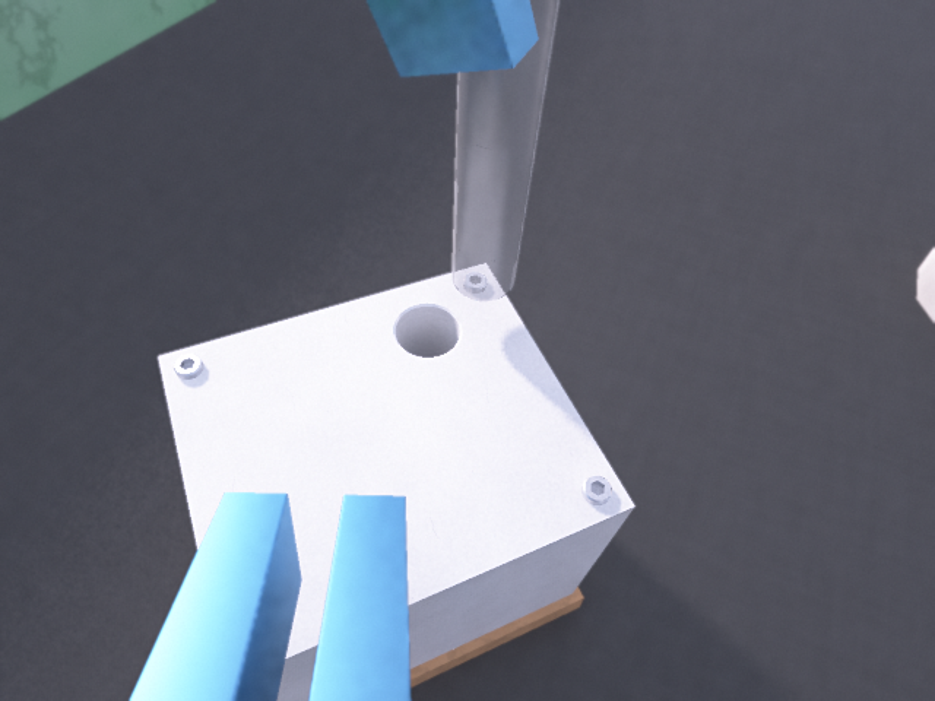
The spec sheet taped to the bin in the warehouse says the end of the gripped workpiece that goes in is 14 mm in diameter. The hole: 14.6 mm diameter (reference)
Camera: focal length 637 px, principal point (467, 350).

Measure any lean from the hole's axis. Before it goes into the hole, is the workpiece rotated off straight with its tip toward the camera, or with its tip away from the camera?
It's rotated with its tip away from the camera.
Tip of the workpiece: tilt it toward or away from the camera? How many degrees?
Toward, 3°
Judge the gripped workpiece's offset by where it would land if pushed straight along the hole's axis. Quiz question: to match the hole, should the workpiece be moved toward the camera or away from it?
Toward it
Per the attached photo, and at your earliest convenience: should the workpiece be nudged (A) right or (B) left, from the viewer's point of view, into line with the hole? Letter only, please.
B
